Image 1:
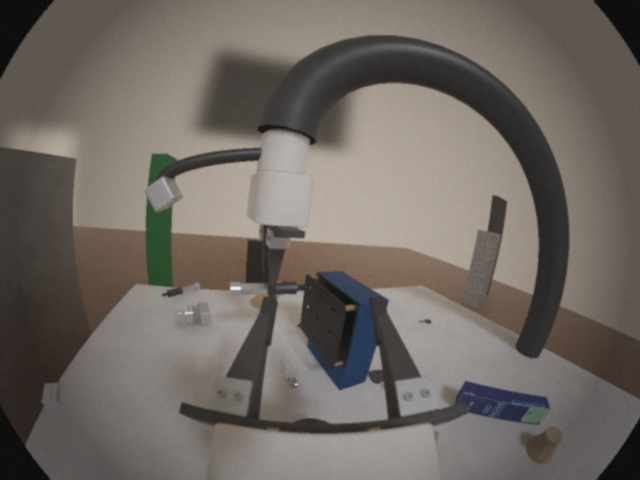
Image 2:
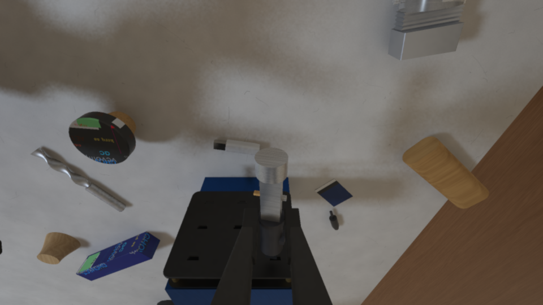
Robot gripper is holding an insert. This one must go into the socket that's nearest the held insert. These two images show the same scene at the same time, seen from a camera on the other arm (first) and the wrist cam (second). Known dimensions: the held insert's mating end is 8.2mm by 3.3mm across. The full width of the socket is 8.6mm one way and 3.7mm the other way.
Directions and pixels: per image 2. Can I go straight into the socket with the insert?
Not yet. Roll the insert 11° counterclockwise, as seen from its back end. Move the insert 2.8 mm right and 2.0 mm farther from the camera. Then push it straight in.
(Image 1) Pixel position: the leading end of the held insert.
(306, 287)
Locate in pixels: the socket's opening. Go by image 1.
(309, 287)
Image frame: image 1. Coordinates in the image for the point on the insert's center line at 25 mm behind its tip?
(285, 288)
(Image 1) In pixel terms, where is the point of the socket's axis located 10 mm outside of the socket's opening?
(301, 288)
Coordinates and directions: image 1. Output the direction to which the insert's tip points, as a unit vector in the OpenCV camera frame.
[0.88, 0.04, 0.47]
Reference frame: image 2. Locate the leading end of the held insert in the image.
(271, 256)
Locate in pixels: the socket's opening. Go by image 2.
(275, 257)
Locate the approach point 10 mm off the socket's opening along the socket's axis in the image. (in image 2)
(275, 250)
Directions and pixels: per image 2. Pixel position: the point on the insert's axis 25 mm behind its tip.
(271, 235)
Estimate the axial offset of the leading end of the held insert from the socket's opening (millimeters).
5.8
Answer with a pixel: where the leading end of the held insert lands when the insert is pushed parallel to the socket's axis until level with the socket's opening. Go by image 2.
(271, 260)
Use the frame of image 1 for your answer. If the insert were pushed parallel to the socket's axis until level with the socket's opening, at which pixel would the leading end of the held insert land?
(310, 287)
